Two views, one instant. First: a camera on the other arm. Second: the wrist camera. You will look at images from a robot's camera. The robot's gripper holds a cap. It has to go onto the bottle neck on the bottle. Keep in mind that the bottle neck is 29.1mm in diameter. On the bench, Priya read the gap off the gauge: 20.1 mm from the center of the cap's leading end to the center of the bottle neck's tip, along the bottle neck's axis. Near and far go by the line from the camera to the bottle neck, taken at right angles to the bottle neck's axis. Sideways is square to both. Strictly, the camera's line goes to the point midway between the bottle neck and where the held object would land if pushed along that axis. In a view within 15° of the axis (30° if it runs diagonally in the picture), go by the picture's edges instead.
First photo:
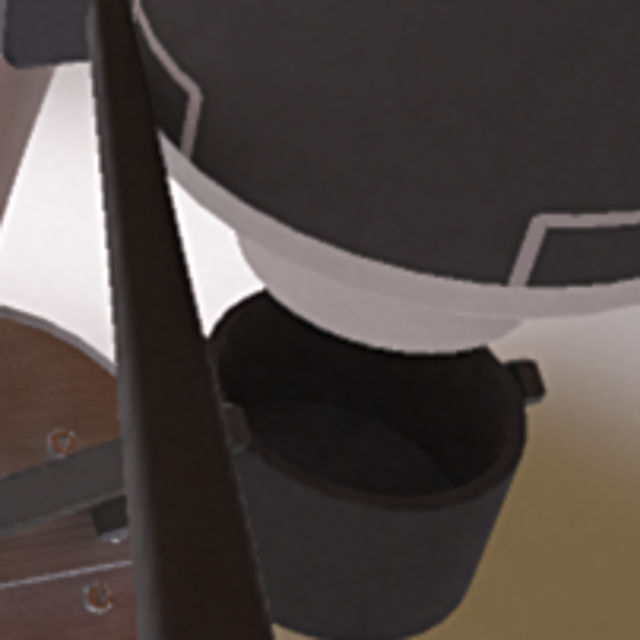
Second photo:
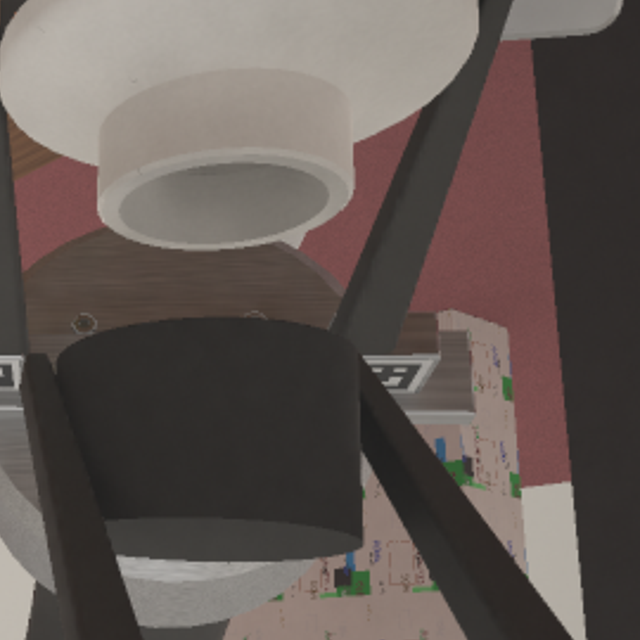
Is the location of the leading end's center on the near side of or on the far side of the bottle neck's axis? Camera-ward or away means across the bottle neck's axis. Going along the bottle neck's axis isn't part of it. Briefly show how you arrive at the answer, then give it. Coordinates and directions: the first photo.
The first photo: leading end at (362,384), bottle neck at (383,248)
The second photo: leading end at (200,360), bottle neck at (220,206)
Let g be the gap along the axis, d the offset away from the first photo's camera, and s the offset to the right in the first photo
s ≈ 1.8 mm
In the first photo it looks 14.6 mm out along the axis: 0.77 g - 0.64 d = 14.6
In the second photo it looks 18.1 mm out along the axis: 0.91 g - 0.38 d + 0.15 s = 18.1
Solving: g = 20.2 mm, d = 1.5 mm
Answer: Far side
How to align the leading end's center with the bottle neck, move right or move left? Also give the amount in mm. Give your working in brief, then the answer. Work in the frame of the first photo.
Leading end at (362,384), bottle neck at (383,248)
Gap along the axis ≈ 20.1 mm
Pushed straight on, it lands at (404,245)
Its miss has a component of 19.7 px right
Scale that way ≈ 10.82 px/mm
Offset = 19.7 / 10.82 = 1.8 mm
Answer: Left, 1.8 mm
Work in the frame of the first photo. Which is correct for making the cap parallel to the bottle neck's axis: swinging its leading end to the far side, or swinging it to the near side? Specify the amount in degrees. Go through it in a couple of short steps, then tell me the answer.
Leading end at (362,384)
20 mm back along its center line: (325,506)
If it were straight, that would be at (325,504)
The difference has a component of 1.9 px to the near side
At about 6.62 px/mm, that's 1.9 / 6.62 = 0.3 mm
Its tail end leans asin(0.3 / 20) = 1° that way, so its leading end points to the far side
Answer: Near side, 1 deg
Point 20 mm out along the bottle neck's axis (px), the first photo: (342,386)
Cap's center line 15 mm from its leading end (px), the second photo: (200,482)
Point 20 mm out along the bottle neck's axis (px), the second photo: (220,360)
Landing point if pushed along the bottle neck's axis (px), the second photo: (201,205)
